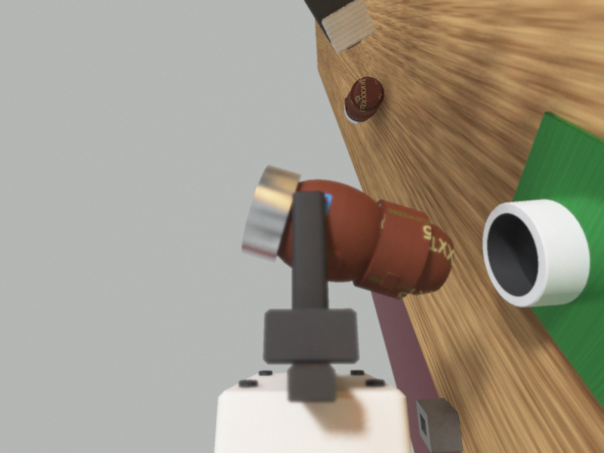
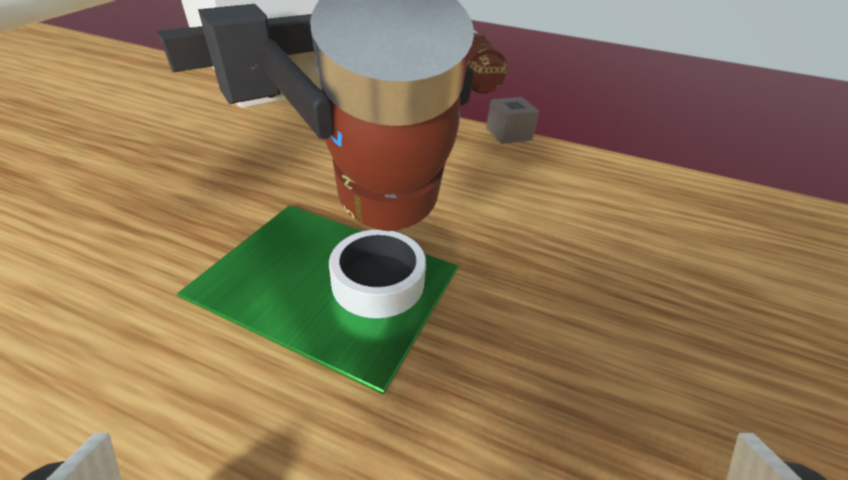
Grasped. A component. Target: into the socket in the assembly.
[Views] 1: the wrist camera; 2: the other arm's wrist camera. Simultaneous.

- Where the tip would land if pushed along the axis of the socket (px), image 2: [387, 254]
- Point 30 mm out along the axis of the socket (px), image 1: [421, 261]
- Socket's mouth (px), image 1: [509, 254]
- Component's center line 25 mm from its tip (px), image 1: [371, 243]
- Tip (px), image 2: [388, 204]
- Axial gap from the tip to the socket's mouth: 23.2 mm
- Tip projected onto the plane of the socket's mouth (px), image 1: [503, 258]
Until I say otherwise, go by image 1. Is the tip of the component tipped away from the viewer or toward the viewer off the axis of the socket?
Away
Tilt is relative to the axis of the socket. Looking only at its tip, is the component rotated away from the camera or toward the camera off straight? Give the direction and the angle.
Away from the camera, 6°
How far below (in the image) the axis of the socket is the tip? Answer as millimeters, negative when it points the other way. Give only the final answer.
1.3
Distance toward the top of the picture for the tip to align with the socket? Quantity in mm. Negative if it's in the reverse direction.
1.3
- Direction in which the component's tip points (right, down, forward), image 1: [0.96, 0.29, 0.02]
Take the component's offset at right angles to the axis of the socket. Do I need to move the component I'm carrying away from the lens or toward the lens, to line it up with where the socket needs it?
I need to move it toward the lens.
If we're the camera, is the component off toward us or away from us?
away from us
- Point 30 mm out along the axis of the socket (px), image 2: [377, 191]
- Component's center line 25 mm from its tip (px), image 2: [389, 158]
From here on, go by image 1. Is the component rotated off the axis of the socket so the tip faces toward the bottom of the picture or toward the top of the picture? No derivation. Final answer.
Down
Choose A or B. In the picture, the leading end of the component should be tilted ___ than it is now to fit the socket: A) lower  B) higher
B
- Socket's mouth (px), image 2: [378, 259]
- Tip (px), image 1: [437, 264]
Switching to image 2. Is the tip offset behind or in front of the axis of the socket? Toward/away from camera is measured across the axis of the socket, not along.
Behind
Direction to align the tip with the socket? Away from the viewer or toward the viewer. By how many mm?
Toward, 2.4 mm
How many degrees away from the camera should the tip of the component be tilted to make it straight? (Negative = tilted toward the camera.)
-22°
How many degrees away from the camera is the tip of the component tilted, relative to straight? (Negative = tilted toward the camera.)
22°
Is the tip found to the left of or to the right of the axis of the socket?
Right
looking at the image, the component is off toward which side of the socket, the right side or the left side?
the right side
